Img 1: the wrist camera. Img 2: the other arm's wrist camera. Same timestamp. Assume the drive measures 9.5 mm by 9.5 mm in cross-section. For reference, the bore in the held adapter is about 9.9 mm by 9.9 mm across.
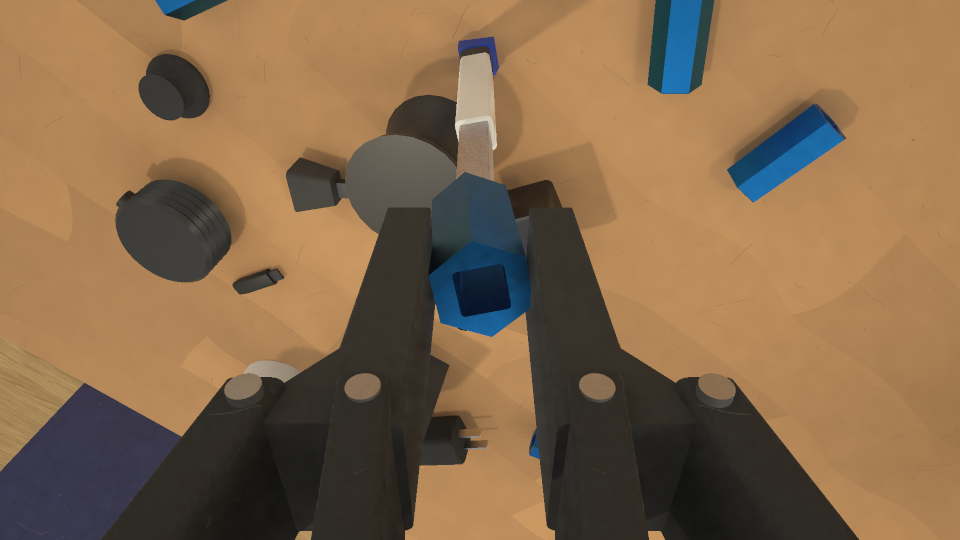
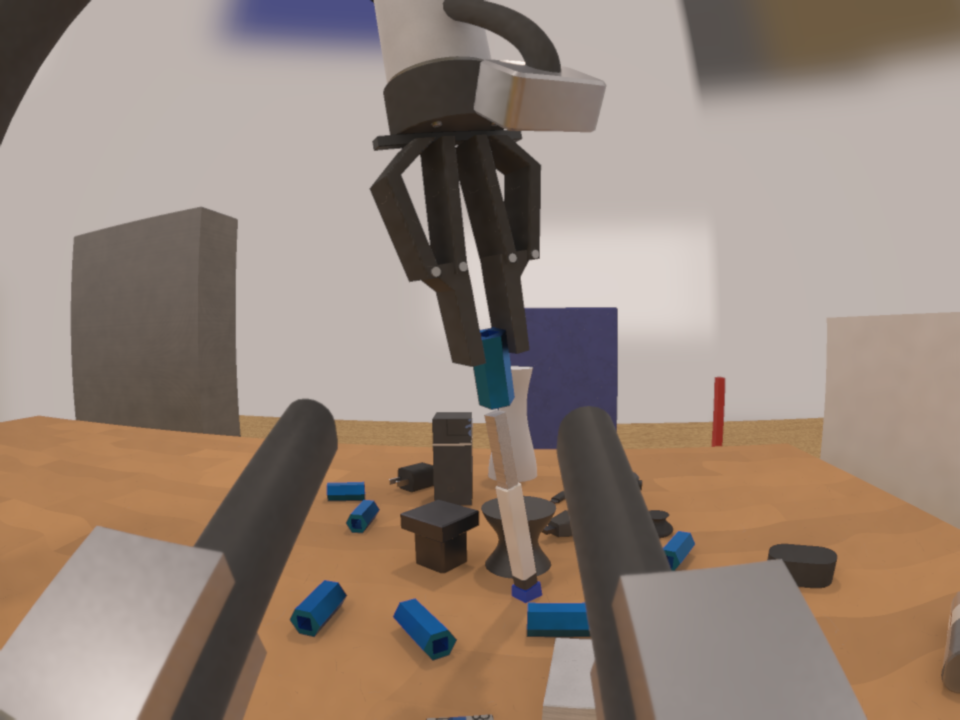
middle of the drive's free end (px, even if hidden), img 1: [475, 209]
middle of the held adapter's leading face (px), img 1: [472, 211]
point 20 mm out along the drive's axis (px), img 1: [475, 252]
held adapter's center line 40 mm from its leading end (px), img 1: [481, 287]
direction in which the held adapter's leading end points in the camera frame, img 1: [-0.05, -0.45, 0.89]
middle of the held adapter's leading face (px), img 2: [497, 401]
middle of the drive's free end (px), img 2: [494, 413]
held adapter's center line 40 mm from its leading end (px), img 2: [487, 335]
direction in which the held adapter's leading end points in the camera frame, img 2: [0.14, 0.93, 0.35]
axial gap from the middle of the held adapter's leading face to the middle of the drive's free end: 8 mm
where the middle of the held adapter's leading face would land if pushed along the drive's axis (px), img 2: [499, 414]
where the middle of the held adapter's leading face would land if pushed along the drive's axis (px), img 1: [473, 196]
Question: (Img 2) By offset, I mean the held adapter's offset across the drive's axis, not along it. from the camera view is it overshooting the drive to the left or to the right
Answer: to the right
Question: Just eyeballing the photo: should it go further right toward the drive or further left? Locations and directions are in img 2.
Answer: It should go further left.
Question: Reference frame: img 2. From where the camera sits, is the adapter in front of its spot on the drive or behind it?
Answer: in front
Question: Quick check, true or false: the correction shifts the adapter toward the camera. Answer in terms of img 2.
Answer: False
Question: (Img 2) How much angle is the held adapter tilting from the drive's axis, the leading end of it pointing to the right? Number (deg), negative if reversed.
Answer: -1.9
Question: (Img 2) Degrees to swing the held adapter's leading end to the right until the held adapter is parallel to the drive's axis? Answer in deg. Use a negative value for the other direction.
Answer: +1.9
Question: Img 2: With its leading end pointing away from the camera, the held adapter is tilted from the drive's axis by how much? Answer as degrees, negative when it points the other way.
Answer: +9.8
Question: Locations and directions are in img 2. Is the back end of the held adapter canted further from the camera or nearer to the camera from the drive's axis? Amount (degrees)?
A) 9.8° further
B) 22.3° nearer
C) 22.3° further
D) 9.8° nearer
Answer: D
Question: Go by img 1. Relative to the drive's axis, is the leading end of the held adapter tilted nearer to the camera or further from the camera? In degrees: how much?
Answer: further, 9.6°
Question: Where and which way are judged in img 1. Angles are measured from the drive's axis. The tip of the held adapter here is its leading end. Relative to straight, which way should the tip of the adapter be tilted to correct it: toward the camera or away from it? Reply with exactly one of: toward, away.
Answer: toward
